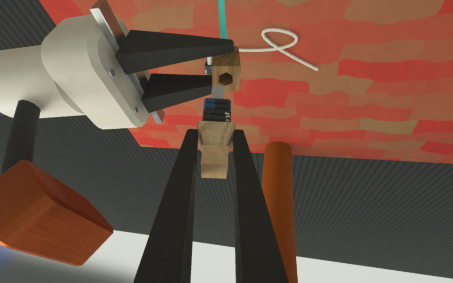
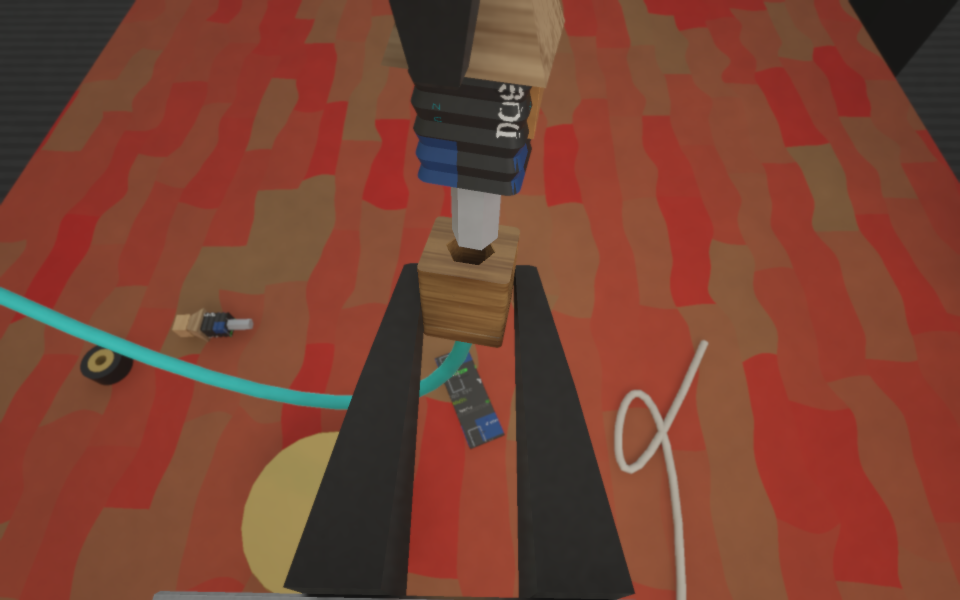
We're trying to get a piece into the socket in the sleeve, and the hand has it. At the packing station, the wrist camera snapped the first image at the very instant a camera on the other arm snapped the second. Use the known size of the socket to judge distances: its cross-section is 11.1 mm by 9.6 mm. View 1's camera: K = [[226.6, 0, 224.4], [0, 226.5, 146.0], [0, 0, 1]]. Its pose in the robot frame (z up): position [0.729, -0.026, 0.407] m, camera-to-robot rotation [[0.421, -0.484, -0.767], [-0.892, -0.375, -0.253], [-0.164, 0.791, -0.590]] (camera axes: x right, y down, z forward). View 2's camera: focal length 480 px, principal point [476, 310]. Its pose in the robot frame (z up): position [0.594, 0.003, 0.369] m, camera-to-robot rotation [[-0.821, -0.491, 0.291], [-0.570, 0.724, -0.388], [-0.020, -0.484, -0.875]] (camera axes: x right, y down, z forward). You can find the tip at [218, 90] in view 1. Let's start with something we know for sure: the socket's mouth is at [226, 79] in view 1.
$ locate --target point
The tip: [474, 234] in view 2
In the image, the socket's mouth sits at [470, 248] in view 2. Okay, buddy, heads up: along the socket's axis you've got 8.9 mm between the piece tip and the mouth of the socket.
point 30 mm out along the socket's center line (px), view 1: [227, 111]
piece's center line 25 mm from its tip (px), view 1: [216, 118]
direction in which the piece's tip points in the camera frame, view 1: [0.02, -0.81, 0.59]
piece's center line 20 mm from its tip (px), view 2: [476, 150]
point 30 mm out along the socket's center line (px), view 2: [473, 124]
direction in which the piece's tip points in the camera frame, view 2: [-0.02, 0.61, 0.80]
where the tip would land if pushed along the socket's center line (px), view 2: [473, 265]
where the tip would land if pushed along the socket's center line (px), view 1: [218, 81]
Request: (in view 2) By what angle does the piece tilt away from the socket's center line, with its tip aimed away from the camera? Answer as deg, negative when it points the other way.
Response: 2.6
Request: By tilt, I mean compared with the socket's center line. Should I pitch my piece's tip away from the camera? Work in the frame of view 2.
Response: No.
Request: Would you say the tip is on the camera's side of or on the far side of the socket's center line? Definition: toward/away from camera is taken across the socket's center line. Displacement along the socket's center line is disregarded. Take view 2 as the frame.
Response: camera's side
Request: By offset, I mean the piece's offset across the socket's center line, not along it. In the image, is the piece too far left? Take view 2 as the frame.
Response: No
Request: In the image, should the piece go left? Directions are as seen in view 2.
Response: Yes
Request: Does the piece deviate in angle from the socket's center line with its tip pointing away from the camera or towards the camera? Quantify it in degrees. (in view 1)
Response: 0.1° away
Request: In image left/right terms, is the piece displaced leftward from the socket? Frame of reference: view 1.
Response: Yes
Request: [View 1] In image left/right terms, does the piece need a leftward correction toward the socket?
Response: No
